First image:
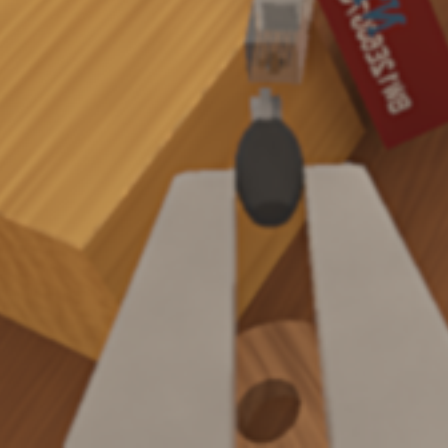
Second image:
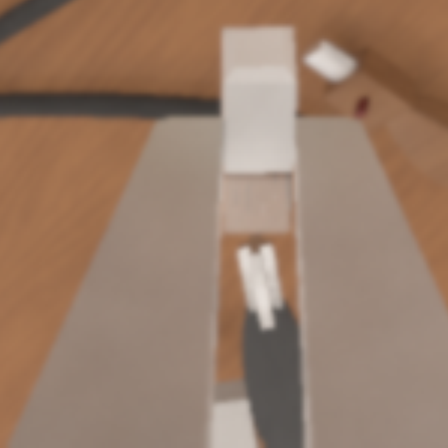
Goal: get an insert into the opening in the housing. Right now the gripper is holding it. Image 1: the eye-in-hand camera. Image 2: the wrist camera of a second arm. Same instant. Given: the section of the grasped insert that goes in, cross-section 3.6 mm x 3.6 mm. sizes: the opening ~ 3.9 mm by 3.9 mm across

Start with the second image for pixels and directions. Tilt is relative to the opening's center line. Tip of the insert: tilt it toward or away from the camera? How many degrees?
Toward, 20°
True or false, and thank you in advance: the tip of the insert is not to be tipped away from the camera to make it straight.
True
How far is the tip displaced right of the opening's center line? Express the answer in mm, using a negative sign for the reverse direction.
0.0
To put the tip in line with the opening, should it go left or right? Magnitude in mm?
0.0 mm
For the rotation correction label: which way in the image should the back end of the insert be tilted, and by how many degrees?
Left, 10°
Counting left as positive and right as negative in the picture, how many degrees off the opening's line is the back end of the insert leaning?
-10°
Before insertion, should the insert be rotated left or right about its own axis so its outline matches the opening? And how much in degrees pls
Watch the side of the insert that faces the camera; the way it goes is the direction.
Right, 2°
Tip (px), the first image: (266, 101)
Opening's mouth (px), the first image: (272, 63)
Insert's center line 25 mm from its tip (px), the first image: (270, 198)
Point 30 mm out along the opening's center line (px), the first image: (239, 254)
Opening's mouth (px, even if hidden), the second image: (255, 204)
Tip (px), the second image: (254, 243)
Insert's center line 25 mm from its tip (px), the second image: (291, 438)
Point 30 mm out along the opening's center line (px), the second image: (251, 366)
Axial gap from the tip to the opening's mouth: 6.7 mm
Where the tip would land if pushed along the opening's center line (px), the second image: (255, 204)
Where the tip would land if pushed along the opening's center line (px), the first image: (272, 63)
